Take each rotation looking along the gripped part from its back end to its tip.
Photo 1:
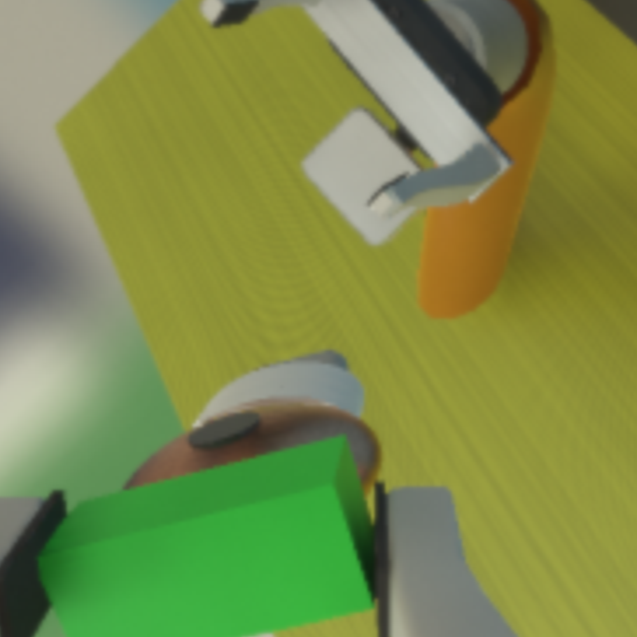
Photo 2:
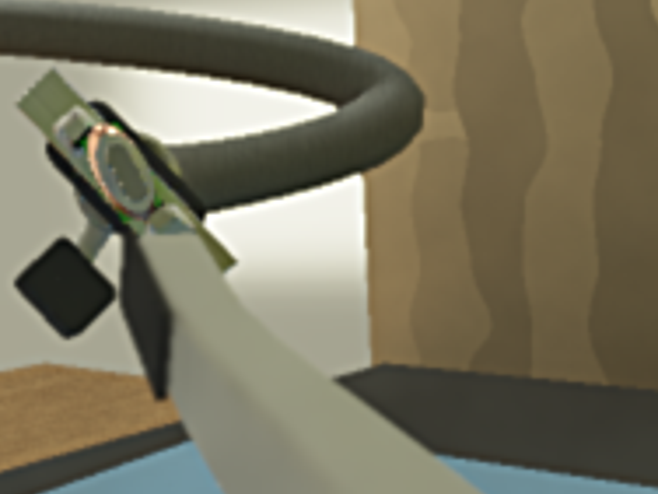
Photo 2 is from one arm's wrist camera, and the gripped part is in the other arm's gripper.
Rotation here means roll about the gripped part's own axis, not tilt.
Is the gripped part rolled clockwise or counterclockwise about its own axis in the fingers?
Counterclockwise
